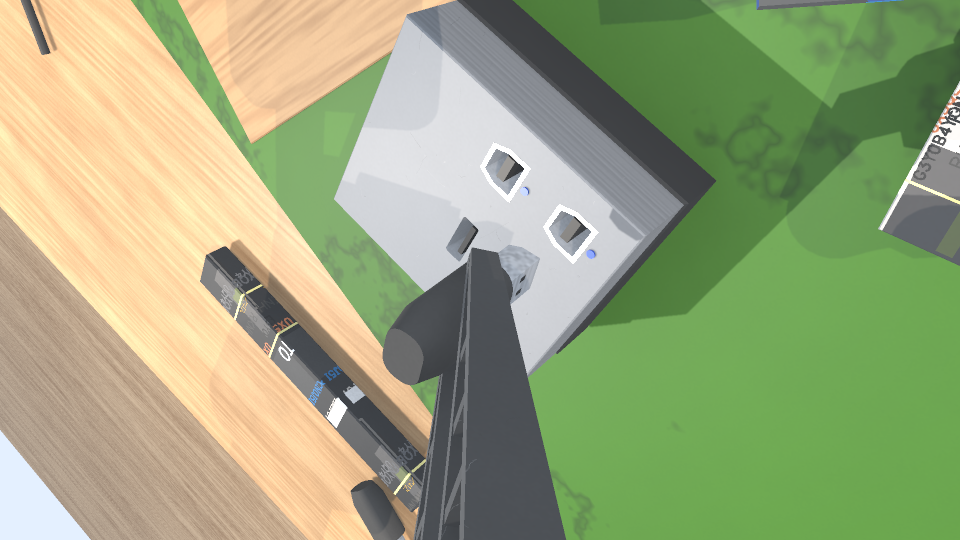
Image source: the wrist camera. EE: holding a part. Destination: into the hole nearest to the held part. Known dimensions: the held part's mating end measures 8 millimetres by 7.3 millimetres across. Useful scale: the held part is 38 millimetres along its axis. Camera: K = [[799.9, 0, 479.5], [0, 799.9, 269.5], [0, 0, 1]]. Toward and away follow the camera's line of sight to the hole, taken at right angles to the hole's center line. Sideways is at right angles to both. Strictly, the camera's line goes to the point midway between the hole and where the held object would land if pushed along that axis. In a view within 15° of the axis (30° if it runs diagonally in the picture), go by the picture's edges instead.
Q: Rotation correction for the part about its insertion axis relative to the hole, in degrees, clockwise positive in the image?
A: +14
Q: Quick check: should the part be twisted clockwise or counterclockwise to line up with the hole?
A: clockwise
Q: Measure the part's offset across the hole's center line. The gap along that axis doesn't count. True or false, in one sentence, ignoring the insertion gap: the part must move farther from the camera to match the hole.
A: False, it must not move farther from the camera.
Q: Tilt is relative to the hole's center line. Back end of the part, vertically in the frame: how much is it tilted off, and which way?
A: 2°, down
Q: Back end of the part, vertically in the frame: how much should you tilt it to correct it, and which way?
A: 2°, up
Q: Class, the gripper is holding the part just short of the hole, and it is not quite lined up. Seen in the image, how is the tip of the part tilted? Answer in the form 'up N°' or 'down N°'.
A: up 2°
